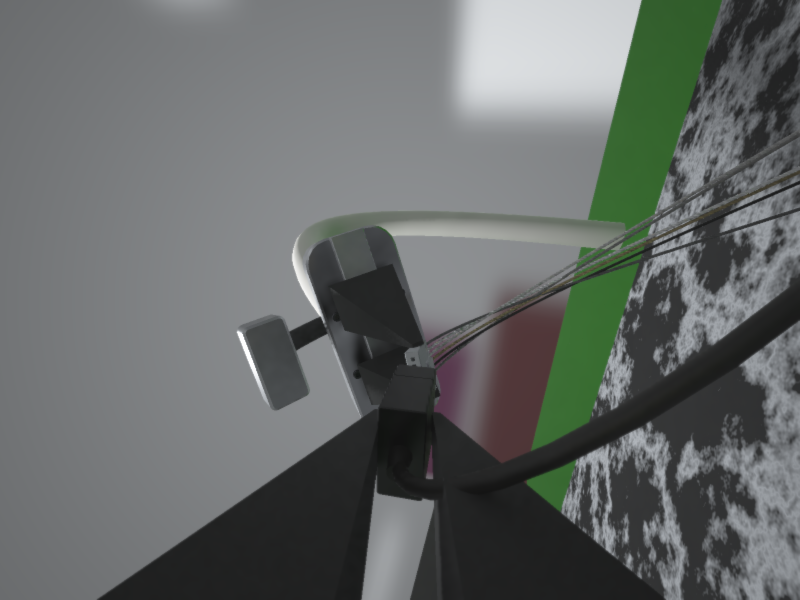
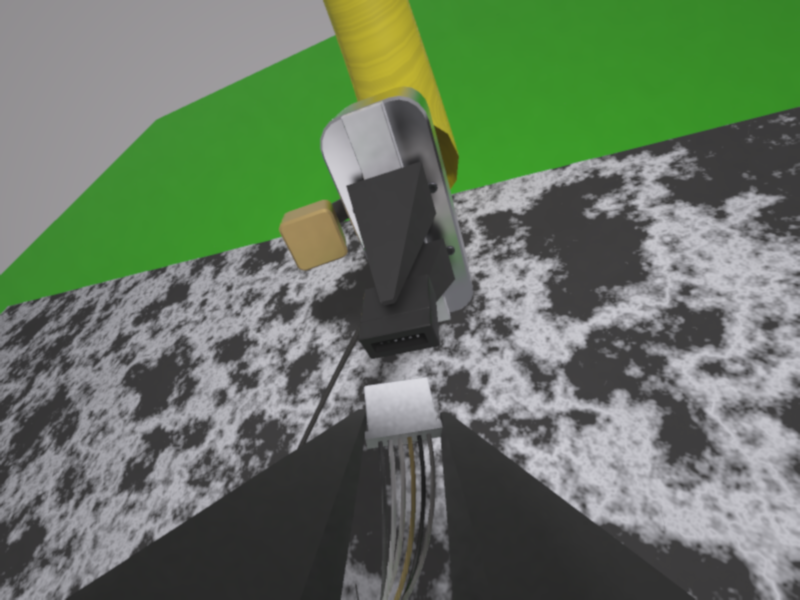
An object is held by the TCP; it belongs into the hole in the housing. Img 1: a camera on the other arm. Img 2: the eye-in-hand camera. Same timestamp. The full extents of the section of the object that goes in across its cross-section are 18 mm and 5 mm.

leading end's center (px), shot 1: x=416, y=376
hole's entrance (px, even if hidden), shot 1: x=415, y=403
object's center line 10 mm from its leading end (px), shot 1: x=421, y=368
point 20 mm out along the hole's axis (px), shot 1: x=423, y=373
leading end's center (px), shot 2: x=396, y=385
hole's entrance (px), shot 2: x=399, y=343
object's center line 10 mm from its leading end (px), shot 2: x=401, y=418
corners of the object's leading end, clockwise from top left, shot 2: x=363, y=385, x=427, y=376, x=426, y=386, x=365, y=395
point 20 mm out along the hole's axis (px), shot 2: x=398, y=398
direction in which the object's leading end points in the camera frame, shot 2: [-0.15, -0.69, 0.71]
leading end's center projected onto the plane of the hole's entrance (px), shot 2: x=397, y=339
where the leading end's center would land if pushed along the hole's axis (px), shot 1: x=408, y=402

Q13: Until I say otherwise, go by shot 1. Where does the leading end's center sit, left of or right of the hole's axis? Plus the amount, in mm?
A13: left, 1.9 mm

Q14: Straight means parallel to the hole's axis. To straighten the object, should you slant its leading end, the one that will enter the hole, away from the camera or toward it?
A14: away

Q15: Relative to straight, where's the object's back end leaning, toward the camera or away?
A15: It's leaning away from the camera.

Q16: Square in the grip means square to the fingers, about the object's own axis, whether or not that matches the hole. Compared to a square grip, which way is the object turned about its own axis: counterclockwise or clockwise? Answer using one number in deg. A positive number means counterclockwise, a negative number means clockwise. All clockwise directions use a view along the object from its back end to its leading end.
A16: 2.5

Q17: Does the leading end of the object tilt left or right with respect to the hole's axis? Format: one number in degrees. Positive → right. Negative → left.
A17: -4.7

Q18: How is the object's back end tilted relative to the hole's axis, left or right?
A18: right

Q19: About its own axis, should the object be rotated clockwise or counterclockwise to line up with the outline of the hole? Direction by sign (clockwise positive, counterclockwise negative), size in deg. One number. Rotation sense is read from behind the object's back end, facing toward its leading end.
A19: -16.8

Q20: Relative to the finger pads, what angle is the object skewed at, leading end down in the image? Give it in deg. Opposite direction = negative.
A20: -10.5
